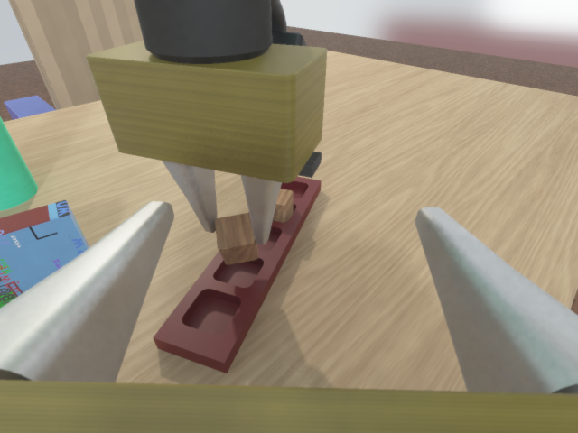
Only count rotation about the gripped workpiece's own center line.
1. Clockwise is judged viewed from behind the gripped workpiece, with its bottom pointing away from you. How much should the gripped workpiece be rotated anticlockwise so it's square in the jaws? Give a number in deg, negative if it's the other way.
-29
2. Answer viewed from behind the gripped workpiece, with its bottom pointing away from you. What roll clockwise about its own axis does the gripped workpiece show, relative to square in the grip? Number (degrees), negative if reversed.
-29
